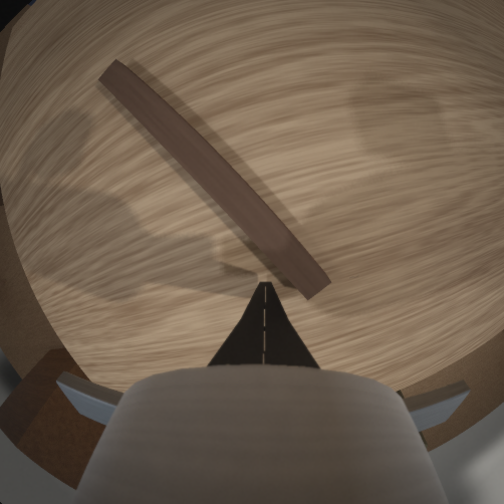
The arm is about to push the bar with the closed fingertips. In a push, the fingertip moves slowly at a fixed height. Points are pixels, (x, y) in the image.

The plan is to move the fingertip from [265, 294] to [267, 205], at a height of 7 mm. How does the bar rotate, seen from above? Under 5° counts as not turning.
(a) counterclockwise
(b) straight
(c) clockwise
a
